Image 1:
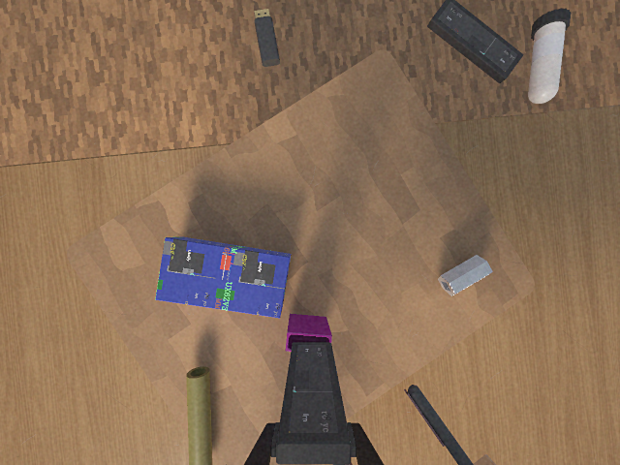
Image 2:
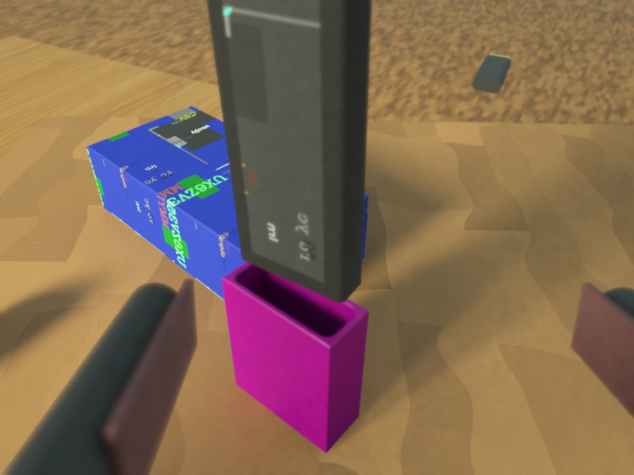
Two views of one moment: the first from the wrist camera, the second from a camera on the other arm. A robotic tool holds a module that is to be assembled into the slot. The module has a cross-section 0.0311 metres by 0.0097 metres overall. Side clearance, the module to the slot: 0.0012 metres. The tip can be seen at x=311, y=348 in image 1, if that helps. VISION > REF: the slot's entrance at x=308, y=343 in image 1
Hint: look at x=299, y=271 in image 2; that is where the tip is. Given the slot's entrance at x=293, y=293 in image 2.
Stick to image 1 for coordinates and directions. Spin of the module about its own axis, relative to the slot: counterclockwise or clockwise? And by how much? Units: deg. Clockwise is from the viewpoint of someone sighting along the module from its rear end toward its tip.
6° counterclockwise
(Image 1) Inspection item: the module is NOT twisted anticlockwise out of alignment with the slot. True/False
False
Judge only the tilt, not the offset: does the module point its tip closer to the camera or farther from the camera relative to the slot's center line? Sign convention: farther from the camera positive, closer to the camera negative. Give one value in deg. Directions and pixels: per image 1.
0
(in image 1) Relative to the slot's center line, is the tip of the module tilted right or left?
Right
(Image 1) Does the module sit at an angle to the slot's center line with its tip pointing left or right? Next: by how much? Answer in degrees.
2° right
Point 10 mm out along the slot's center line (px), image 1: x=309, y=349
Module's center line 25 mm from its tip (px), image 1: x=312, y=364
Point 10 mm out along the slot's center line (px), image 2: x=292, y=264
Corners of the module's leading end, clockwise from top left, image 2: x=243, y=259, x=263, y=243, x=359, y=283, x=341, y=304
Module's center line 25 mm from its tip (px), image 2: x=295, y=186
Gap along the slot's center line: 8.7 mm
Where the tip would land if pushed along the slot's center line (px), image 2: x=300, y=296
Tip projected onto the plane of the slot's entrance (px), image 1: x=311, y=343
